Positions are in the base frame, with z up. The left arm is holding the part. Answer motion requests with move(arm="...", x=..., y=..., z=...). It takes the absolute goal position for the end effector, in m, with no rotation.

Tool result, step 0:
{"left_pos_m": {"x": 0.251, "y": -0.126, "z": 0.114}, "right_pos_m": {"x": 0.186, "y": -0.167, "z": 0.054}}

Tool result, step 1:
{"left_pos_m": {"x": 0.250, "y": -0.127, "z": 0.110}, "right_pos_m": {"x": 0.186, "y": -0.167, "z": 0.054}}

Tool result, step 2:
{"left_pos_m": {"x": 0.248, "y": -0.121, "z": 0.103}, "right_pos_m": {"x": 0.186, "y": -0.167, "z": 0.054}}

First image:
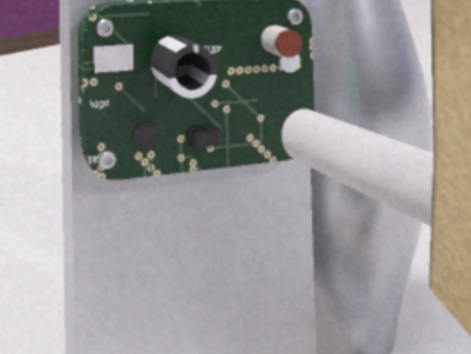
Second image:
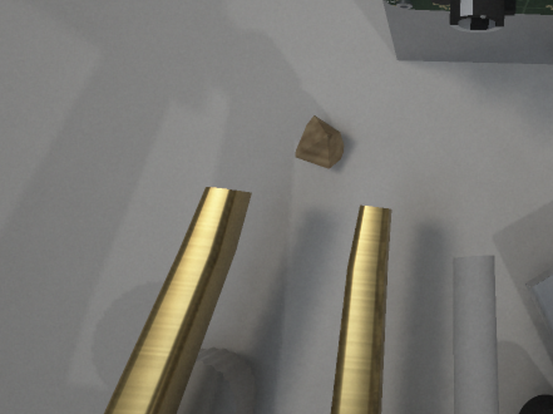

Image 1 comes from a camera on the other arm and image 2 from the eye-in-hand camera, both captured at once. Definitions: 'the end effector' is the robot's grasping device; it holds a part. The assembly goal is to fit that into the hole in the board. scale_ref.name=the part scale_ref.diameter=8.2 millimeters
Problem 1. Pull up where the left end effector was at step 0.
{"x": 0.251, "y": -0.126, "z": 0.114}
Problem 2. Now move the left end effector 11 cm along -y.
move(arm="left", x=0.248, y=-0.231, z=0.103)
